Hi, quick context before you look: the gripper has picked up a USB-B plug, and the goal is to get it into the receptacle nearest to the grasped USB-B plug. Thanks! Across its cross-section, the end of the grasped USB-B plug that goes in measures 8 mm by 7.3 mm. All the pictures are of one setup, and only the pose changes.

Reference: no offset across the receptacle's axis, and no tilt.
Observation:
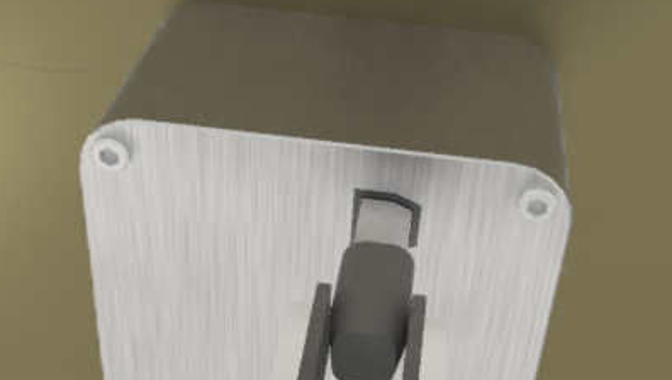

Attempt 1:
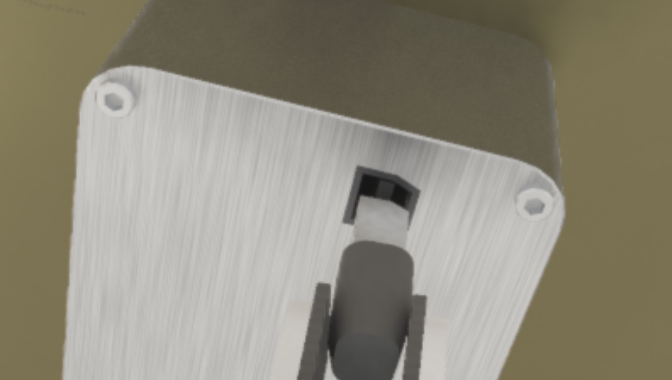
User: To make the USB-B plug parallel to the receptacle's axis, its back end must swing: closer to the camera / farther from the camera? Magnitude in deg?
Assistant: 0 degrees
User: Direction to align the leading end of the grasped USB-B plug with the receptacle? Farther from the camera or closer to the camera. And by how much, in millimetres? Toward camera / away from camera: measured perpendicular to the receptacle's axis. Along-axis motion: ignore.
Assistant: closer, 1.7 mm
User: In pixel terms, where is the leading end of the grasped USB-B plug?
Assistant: (380, 221)
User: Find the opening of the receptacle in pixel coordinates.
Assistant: (382, 202)
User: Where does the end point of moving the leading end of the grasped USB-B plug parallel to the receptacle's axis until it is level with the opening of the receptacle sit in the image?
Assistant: (381, 212)
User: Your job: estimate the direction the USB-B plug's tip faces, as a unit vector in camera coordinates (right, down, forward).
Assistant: [0.08, -0.59, 0.81]

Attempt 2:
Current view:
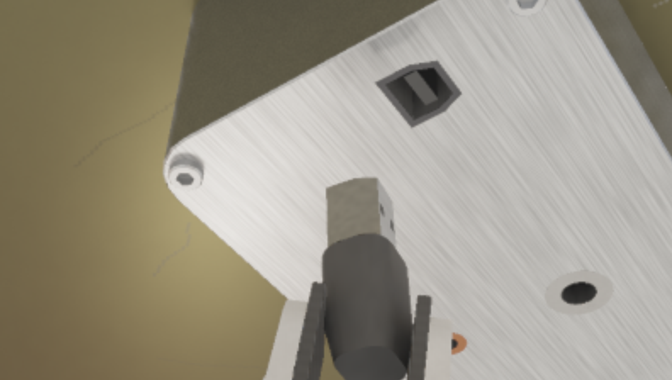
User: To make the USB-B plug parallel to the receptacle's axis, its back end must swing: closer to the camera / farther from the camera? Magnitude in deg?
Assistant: closer, 2 degrees
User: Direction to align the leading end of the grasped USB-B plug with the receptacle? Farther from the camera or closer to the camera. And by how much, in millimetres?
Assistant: closer, 4.9 mm
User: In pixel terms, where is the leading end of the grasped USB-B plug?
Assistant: (361, 195)
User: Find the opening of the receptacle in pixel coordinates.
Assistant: (421, 91)
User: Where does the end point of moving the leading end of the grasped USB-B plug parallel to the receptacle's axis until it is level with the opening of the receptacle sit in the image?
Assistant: (360, 119)
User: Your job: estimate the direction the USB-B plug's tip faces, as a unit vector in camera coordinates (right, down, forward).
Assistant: [-0.04, -0.75, 0.67]
